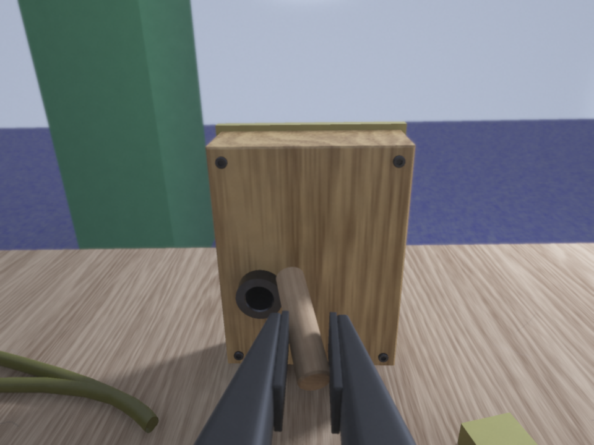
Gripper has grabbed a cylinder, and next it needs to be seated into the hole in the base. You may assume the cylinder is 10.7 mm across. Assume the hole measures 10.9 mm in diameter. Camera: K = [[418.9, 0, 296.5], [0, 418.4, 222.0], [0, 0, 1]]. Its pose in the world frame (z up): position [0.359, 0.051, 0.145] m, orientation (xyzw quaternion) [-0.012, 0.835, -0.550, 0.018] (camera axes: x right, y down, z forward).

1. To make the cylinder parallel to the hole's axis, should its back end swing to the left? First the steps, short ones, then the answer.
Tip at (289, 275)
30 mm back along its center line: (305, 342)
If it were straight, that would be at (284, 324)
The difference has a component of 24.8 px to the right
At about 3.13 px/mm, that's 24.8 / 3.13 = 7.9 mm
Its back end leans asin(7.9 / 30) = 15° that way, so its tip points to the left
So: Yes
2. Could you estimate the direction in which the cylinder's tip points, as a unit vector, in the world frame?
[0.22, -0.93, 0.28]
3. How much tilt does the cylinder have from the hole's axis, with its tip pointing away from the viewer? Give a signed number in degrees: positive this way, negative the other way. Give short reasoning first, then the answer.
Tip at (289, 275)
30 mm back along its center line: (305, 342)
If it were straight, that would be at (284, 324)
The difference has a component of 18.3 px away from the viewer
At about 2.55 px/mm, that's 18.3 / 2.55 = 7.2 mm
Its back end leans asin(7.2 / 30) = 14° that way, so its tip points toward the viewer
So: -14
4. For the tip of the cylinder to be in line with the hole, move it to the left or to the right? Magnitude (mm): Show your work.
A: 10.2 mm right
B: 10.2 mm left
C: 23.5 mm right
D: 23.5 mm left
Tip at (289, 275), hole at (259, 299)
Gap along the axis ≈ 1.8 mm
Pushed straight in, it lands at (289, 273)
Its miss has a component of 26.1 px to the right
Scale that way ≈ 2.57 px/mm
Offset = 26.1 / 2.57 = 10.2 mm
So: B
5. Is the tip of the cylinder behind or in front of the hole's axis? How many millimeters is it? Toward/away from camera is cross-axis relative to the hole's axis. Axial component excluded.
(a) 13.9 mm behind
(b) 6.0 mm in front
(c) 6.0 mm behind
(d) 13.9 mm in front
d
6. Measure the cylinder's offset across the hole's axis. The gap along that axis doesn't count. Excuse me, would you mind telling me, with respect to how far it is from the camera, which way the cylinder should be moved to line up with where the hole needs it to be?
Farther from the camera
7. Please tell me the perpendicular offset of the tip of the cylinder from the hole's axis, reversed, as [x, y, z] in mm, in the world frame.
[12.5, 0.0, -11.9]
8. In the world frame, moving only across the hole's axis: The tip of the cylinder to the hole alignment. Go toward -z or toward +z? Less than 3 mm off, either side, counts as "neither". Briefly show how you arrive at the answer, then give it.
Move to the right ≈ -10.2 mm, along [-0.98, 0.00, -0.18]
Move away from the viewer ≈ 13.9 mm, along [0.18, 0.00, -0.98]
z: -10.2 × -0.18 + 13.9 × -0.98 = -11.8 mm
So: -z
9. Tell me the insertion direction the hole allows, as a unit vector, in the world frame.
[0.00, -1.00, 0.00]
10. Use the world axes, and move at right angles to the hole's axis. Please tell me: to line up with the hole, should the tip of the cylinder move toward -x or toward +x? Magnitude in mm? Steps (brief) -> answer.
Move to the right ≈ -10.2 mm, along [-0.98, 0.00, -0.18]
Move away from the viewer ≈ 13.9 mm, along [0.18, 0.00, -0.98]
x: -10.2 × -0.98 + 13.9 × 0.18 = 12.5 mm
So: +x, 12.5 mm
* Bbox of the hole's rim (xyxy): [245, 287, 272, 310]
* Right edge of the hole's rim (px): (272, 301)
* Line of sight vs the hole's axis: 34°
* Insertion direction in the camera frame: [0.04, -0.39, 0.92]
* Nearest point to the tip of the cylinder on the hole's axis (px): (258, 301)
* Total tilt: 21°
